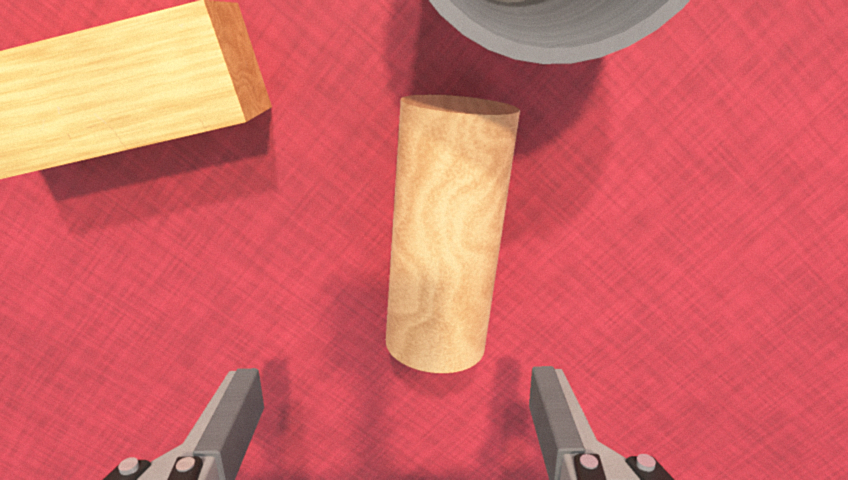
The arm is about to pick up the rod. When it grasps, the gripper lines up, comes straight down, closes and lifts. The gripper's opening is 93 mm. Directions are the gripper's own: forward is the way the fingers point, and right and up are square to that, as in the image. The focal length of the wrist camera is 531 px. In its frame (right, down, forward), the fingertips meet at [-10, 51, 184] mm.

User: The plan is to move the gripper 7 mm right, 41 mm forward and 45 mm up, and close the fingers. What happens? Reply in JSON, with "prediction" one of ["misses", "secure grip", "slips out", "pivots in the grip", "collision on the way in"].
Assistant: {"prediction": "secure grip"}
